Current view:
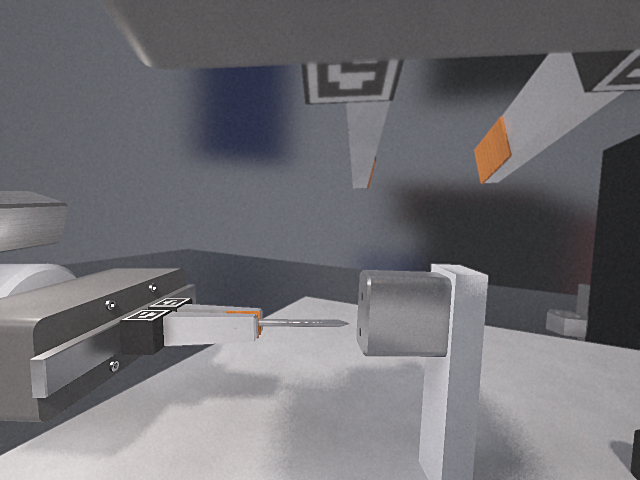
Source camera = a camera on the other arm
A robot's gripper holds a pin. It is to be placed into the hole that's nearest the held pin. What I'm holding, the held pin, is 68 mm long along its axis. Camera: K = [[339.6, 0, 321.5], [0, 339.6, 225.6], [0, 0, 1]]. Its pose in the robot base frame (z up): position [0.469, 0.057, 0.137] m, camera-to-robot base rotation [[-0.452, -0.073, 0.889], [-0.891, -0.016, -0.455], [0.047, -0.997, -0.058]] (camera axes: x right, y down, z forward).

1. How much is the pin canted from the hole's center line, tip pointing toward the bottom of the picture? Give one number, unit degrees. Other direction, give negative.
0

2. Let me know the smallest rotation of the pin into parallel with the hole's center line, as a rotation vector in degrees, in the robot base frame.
[4, -2, 10]

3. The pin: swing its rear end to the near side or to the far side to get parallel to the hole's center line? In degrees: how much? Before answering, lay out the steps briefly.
If it were straight, the pin would be seen about 80° from end-on
It's seen about 91° from end-on
Its rear end leans 91 - 80 = 11° to the far side, so its tip points to the near side
So: 11° to the near side

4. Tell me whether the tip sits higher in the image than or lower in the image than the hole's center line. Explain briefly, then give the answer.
Tip at (349, 323), hole at (360, 332)
Gap along the axis ≈ 5.1 mm
Pushed straight in, it lands at (359, 323)
Its miss has a component of 8.3 px toward the top of the picture
Scale that way ≈ 2.12 px/mm
Offset = 8.3 / 2.12 = 3.9 mm
So: higher

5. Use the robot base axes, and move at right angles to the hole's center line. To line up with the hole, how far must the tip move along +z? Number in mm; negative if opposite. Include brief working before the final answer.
Move toward the bottom of the picture ≈ 3.9 mm, along [-0.32, 0.13, -0.94]
Move to the far side ≈ -1.0 mm, along [0.87, -0.35, -0.34]
z: 3.9 × -0.94 + -1.0 × -0.34 = -3.3 mm
So: -3.3

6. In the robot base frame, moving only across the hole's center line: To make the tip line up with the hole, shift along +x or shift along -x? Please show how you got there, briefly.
Move toward the bottom of the picture ≈ 3.9 mm, along [-0.32, 0.13, -0.94]
Move to the far side ≈ -1.0 mm, along [0.87, -0.35, -0.34]
x: 3.9 × -0.32 + -1.0 × 0.87 = -2.1 mm
So: -x

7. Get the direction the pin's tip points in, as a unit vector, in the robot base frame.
[-0.53, -0.84, 0.07]
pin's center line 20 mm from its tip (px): (309, 323)
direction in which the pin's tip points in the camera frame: [1.00, -0.02, -0.10]
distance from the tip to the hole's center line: 4.1 mm
